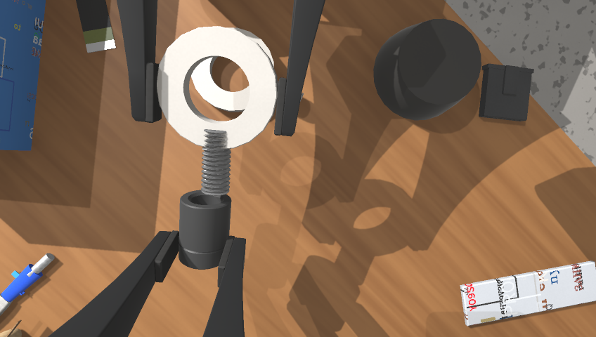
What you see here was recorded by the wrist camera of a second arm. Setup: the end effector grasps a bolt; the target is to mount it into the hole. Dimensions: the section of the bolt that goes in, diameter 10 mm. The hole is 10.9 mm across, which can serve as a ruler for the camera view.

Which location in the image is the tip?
(215, 191)
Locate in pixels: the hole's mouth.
(206, 198)
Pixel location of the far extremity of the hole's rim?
(206, 192)
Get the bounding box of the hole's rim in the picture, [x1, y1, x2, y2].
[190, 192, 221, 204]
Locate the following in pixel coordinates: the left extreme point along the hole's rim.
(190, 197)
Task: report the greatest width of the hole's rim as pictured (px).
31
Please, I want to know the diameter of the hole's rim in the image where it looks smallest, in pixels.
11
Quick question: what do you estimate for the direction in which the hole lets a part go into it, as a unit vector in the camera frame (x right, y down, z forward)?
[-0.11, 0.96, 0.27]
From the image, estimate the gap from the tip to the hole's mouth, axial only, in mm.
3.7
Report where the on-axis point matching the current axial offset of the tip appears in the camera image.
(206, 188)
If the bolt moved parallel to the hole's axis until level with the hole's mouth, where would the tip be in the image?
(214, 201)
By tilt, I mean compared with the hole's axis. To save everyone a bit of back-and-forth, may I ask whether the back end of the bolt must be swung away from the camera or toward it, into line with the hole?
Toward
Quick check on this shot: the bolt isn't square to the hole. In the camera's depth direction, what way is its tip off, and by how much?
Toward the camera, 2°
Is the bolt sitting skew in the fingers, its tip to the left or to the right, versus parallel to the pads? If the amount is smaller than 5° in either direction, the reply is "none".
none
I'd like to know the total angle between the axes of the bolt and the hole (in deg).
2
